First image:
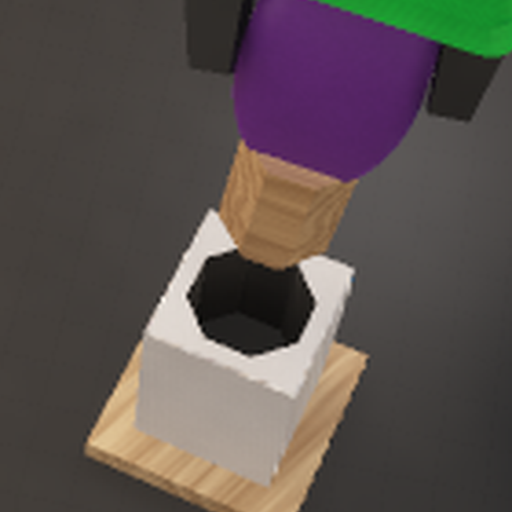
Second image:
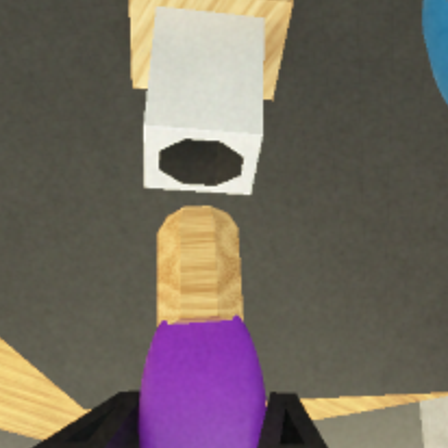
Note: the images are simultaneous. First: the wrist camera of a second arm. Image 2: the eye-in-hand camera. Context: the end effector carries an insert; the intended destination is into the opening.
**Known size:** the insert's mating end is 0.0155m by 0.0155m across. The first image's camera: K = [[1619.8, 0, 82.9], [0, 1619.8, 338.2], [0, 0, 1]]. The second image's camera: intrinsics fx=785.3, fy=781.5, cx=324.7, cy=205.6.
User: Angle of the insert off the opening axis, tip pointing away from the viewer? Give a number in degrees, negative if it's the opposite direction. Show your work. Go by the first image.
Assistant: Tip at [272, 228]
30 mm back along its center line: [319, 104]
If it were straight, that would be at [302, 98]
The difference has a component of 2.7 px toward the viewer
At about 6.55 px/mm, that's 2.7 / 6.55 = 0.4 mm
Its tail end leans asin(0.4 / 30) = 1° that way, so its tip points away from the viewer
Answer: 1

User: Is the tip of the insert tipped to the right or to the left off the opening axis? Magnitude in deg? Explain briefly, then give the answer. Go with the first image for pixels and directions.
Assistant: Tip at [272, 228]
30 mm back along its center line: [319, 104]
If it were straight, that would be at [302, 98]
The difference has a component of 17.6 px to the right
At about 8.21 px/mm, that's 17.6 / 8.21 = 2.1 mm
Its tail end leans asin(2.1 / 30) = 4° that way, so its tip points to the left
Answer: Left, 4°

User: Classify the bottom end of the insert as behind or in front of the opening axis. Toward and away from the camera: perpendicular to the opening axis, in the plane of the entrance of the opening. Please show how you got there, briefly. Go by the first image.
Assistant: The first image: tip at [272, 228], opening at [251, 299]
The second image: tip at [198, 221], opening at [201, 163]
Let g be the gap along the axis, d the offset away from the first image's camera, and s the offset to the right in the first image
s ≈ 0.7 mm
In the first image it looks 10.2 mm out along the axis: 0.51 g + 0.86 d = 10.2
In the second image it looks 11.6 mm out along the axis: 0.84 g - 0.54 d - 0.1 s = 11.6
Solving: g = 15.6 mm, d = 2.6 mm
Answer: Behind
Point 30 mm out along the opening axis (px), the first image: [276, 185]
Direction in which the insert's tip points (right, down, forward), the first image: [-0.09, 0.45, 0.89]
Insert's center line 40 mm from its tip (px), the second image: [204, 418]
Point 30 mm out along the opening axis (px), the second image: [193, 291]
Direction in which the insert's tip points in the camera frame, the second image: [-0.10, -0.87, 0.49]
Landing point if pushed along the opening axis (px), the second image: [202, 156]
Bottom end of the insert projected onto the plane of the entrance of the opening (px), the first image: [259, 285]
